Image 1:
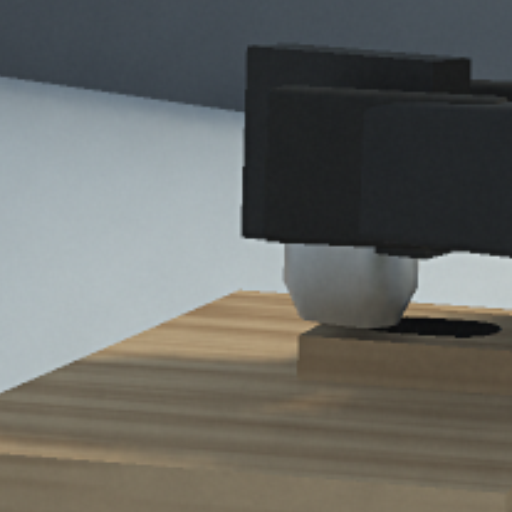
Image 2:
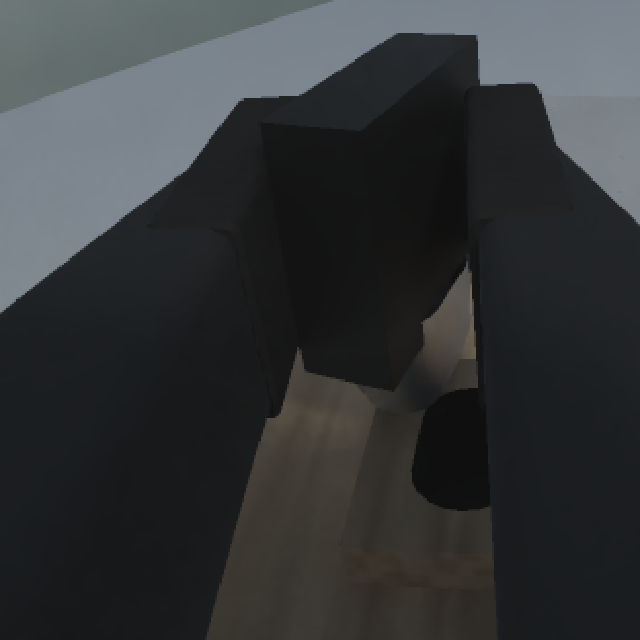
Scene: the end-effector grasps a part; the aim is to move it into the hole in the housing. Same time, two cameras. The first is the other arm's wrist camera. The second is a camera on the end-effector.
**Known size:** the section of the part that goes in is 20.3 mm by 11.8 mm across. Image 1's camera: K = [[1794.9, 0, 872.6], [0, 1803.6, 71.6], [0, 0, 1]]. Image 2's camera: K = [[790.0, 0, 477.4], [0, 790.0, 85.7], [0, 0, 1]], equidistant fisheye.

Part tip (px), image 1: [349, 318]
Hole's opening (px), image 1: [433, 326]
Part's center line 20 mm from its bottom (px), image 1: [354, 182]
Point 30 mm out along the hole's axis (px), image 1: [441, 127]
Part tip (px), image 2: [414, 374]
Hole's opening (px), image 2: [469, 444]
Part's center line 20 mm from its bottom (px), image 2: [398, 235]
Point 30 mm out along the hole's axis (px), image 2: [451, 214]
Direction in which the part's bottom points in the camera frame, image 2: [0.05, 0.95, 0.32]
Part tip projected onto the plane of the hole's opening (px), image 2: [416, 386]
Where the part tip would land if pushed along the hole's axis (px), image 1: [349, 332]
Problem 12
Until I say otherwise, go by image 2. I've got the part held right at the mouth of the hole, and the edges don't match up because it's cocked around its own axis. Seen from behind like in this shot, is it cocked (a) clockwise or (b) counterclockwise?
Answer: a
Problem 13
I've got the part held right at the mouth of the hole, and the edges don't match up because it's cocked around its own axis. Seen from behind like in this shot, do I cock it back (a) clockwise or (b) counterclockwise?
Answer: b
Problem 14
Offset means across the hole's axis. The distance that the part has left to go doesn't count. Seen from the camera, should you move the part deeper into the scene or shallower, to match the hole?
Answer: Shallower
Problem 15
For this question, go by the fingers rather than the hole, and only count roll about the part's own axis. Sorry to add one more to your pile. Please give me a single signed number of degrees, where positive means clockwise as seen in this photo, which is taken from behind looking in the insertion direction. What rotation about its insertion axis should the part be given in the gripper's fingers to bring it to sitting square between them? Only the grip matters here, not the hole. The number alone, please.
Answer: -20
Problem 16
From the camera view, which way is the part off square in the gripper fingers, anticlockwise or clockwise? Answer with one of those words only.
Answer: clockwise
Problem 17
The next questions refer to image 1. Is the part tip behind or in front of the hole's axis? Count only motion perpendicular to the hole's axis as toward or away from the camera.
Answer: In front
